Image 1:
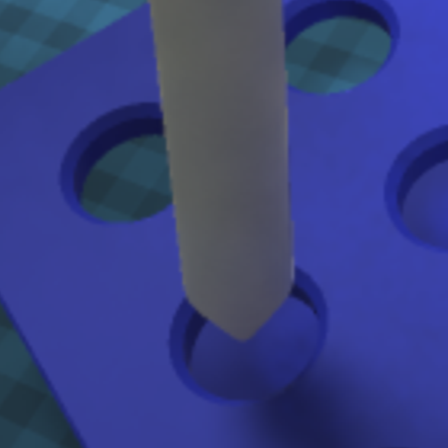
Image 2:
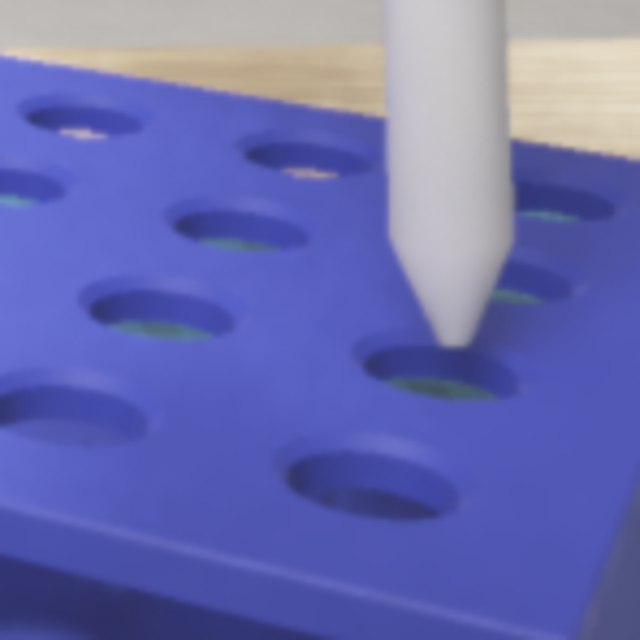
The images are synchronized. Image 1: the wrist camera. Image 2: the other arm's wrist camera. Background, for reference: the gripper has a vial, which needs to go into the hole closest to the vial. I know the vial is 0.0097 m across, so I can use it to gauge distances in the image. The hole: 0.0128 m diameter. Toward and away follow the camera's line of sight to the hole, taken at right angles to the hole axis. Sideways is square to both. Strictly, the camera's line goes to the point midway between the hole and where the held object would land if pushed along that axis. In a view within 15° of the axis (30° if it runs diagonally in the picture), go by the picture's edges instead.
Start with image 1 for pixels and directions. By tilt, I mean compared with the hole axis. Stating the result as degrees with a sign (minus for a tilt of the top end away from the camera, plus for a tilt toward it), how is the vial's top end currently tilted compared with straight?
+4°

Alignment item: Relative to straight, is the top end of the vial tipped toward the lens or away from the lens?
The top end is tipped 4° toward the lens.

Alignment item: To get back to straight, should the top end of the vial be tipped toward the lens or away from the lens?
The top end should be tipped 4° away from the lens.

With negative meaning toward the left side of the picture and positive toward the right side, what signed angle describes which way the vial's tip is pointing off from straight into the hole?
-9°

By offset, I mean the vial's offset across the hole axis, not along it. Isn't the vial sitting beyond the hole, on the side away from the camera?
No
